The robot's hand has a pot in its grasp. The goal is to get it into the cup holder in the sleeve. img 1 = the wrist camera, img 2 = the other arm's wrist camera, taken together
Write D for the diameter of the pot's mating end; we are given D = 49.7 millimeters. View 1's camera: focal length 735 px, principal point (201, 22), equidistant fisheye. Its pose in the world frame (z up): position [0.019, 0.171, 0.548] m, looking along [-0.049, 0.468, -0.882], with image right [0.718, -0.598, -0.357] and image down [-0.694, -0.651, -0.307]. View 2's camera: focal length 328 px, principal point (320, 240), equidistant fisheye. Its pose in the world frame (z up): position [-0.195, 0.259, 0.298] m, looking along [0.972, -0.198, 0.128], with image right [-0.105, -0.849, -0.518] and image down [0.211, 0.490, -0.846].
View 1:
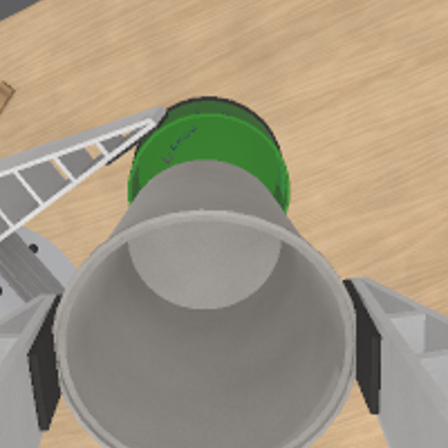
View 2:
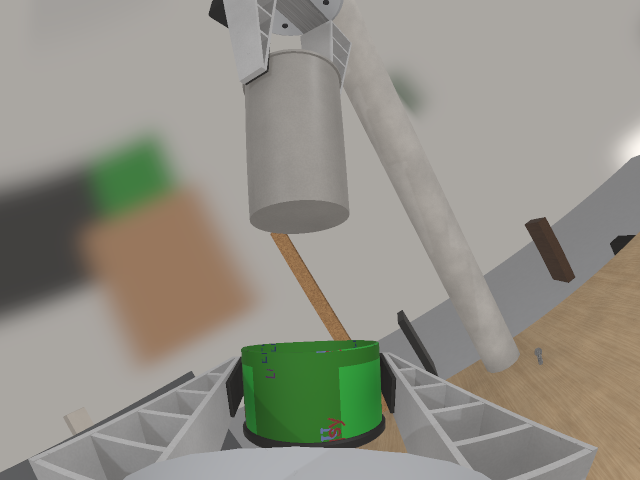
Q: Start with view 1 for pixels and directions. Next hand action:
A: Swing the pot's tail end 2° down in the image, pivoting on its tip. Then slide it straight in.
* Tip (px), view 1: (204, 237)
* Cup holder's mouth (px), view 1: (208, 193)
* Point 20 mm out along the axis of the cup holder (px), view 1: (209, 207)
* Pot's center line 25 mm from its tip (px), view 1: (204, 261)
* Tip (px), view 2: (299, 219)
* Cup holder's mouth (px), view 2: (310, 345)
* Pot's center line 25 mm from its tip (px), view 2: (296, 174)
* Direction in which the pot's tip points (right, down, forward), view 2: [0.08, 0.96, -0.26]
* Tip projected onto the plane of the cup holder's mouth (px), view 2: (304, 345)
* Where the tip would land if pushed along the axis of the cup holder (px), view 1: (203, 189)
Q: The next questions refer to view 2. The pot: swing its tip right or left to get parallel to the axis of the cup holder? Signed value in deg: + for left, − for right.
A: 2
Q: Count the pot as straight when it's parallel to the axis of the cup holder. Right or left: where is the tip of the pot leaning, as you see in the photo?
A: right
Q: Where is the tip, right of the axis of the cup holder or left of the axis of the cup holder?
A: Left
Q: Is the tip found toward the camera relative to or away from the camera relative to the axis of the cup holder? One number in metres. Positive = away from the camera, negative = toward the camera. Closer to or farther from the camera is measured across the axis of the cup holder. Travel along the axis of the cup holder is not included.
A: -0.0005
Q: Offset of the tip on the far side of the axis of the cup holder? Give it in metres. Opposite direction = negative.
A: -0.0005
